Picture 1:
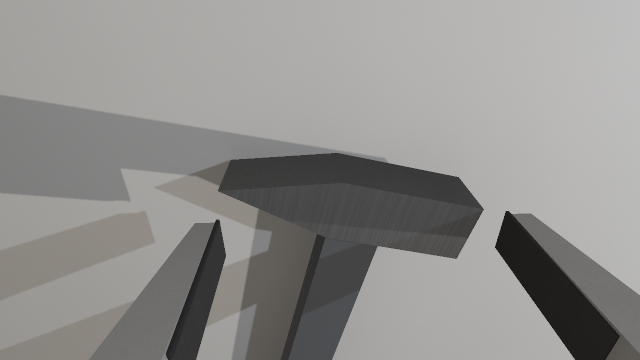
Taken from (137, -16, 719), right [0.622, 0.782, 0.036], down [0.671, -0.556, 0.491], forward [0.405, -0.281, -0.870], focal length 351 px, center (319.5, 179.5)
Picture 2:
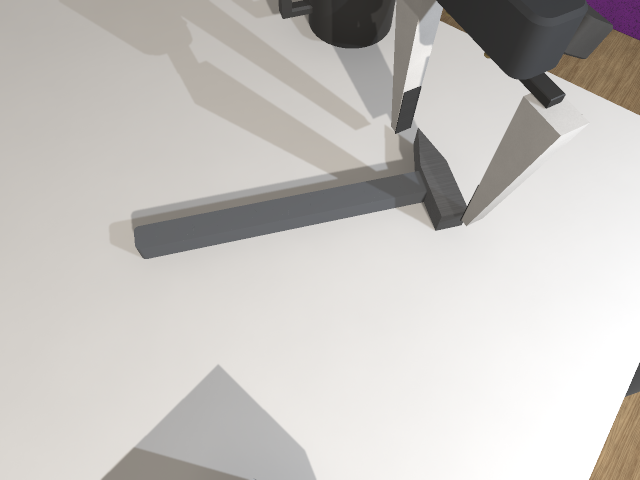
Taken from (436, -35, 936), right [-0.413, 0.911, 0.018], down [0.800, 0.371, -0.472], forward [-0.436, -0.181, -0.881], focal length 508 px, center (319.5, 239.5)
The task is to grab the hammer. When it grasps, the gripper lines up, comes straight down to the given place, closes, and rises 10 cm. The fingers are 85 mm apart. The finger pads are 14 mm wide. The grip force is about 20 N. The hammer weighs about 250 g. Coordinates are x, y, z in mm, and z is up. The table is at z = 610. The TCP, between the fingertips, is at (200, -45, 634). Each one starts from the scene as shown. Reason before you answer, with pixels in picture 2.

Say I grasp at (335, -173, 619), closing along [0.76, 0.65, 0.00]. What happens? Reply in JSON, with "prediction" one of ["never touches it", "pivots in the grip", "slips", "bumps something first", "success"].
Open fingertips: (179, 213) and (200, 321)
Their height above the table: 9 mm
Way in: clear.
The fingers overlap it by 7 mm from their tips.
Width at the pads: 19 mm
Once gripped, the pads press on it about 5° from head-on.
Weight: about 250 g
Center of mass: (414, 189), 172 mm horizontally from the middle of where it's gripped
That's more twist than the pads can resist.
Answer: {"prediction": "pivots in the grip"}

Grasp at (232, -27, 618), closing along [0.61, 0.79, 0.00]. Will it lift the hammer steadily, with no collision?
Open fingertips: (407, 182) and (473, 273)
Their height above the table: 8 mm
Way in: a finger hits the hammer at (416, 173).
Answer: No.

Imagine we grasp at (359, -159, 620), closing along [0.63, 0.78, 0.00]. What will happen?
Open fingertips: (167, 250) and (210, 360)
Their height above the table: 10 mm
Way in: a finger hits the hammer at (174, 242).
Answer: A finger hits the hammer on the way in.
